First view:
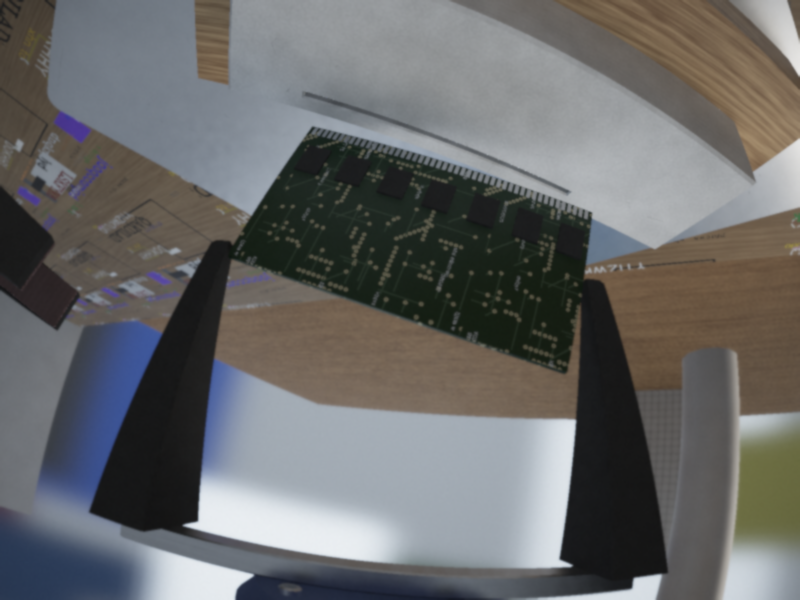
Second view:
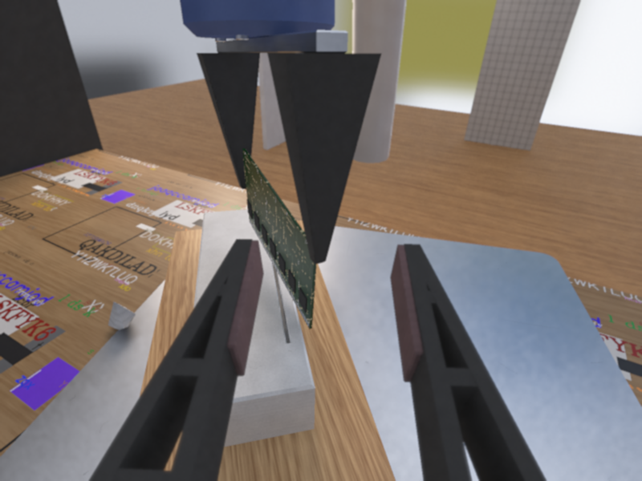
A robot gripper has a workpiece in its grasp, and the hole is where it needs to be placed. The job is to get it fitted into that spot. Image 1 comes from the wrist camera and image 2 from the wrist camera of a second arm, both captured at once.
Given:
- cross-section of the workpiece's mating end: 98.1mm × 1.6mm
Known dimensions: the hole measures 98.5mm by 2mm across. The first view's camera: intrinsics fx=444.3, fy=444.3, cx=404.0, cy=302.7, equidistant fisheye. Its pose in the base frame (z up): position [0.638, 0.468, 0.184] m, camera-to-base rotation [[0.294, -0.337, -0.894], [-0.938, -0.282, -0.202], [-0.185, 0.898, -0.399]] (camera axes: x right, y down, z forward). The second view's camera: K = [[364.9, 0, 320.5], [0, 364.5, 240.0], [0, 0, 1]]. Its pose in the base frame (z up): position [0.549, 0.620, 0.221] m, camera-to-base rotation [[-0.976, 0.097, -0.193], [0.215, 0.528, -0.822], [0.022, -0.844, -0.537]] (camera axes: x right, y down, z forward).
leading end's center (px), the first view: (449, 164)
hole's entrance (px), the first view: (444, 141)
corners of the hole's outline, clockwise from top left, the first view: (310, 94), (564, 189), (561, 192), (309, 98)
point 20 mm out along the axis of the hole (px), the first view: (436, 186)
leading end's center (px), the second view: (276, 267)
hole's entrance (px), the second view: (277, 282)
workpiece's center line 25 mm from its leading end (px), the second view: (275, 237)
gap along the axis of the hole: 9.1 mm
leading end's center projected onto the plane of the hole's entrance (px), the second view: (276, 279)
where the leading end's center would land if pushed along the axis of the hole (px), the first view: (453, 144)

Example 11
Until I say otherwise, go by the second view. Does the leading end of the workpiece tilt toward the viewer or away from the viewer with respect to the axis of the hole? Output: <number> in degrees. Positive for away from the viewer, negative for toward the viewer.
9

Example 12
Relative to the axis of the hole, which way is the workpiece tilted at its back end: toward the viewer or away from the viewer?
toward

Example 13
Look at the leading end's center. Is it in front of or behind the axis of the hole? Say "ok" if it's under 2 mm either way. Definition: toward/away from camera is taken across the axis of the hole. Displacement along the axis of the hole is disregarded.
behind

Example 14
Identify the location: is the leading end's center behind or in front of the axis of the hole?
behind

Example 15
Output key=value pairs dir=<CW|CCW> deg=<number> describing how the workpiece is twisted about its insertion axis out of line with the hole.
dir=CCW deg=15

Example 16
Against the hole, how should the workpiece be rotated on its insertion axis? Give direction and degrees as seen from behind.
Clockwise 15°

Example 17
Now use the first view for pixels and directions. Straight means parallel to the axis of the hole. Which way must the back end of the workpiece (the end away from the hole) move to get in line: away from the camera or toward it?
Away from the camera
